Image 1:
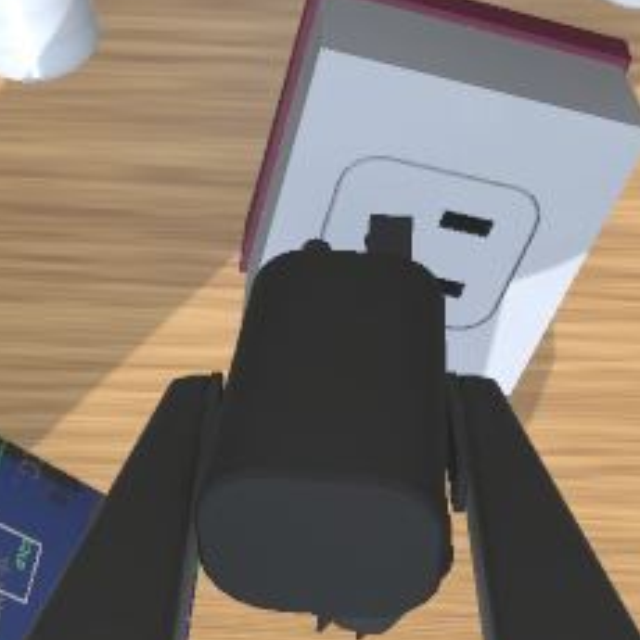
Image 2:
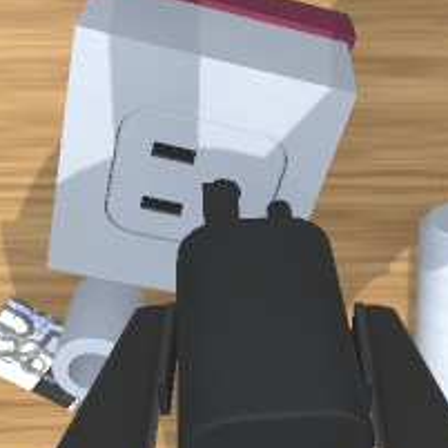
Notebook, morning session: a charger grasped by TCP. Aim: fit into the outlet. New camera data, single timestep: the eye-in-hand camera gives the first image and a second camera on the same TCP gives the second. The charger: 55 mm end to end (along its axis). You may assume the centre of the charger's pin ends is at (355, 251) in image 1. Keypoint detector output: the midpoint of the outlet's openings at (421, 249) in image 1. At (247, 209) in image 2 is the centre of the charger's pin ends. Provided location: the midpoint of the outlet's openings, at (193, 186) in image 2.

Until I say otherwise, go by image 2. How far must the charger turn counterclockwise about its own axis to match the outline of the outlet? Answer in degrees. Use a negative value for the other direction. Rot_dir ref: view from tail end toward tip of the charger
-15
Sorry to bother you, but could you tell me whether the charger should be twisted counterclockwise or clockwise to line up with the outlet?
Clockwise
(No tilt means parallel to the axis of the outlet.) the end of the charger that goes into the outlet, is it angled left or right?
left
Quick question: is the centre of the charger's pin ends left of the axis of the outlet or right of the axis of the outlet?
Right
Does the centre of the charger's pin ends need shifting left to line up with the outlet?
Yes
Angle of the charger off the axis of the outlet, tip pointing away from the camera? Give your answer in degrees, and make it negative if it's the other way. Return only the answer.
-1
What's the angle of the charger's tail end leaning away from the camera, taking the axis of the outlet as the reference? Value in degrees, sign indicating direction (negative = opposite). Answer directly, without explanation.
1
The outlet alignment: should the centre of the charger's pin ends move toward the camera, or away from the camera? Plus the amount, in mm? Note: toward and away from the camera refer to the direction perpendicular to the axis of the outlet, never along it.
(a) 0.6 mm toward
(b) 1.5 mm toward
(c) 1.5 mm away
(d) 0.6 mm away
b
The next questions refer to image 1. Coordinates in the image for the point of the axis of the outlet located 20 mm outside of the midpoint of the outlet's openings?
(431, 335)
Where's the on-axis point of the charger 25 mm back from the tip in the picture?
(342, 362)
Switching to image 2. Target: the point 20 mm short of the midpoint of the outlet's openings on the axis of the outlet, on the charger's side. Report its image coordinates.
(185, 254)
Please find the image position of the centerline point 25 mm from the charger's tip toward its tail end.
(258, 305)
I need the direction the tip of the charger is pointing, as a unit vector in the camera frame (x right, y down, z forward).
[-0.09, -0.65, 0.76]
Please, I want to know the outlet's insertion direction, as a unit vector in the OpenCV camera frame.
[0.00, -0.63, 0.78]
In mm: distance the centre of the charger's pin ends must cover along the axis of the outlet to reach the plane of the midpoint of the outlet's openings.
4.1 mm
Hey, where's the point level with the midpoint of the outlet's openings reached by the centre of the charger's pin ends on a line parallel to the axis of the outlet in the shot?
(248, 197)
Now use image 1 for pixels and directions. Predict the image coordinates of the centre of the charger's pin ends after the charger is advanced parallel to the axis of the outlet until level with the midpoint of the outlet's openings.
(355, 235)
